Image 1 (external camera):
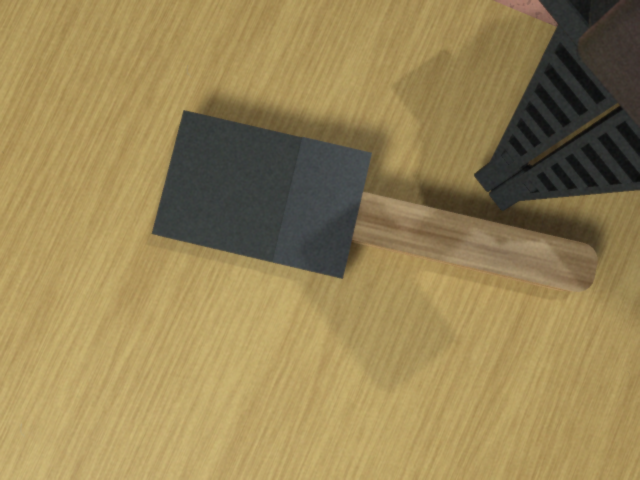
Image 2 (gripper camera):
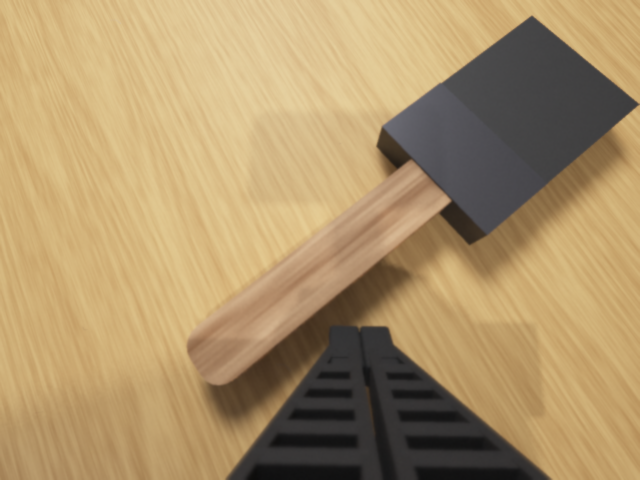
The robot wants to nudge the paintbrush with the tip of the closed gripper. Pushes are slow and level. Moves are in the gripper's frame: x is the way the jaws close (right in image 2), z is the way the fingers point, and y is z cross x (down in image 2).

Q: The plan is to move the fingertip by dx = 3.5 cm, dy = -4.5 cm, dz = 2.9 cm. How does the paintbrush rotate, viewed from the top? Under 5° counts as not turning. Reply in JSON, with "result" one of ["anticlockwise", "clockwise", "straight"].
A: {"result": "straight"}
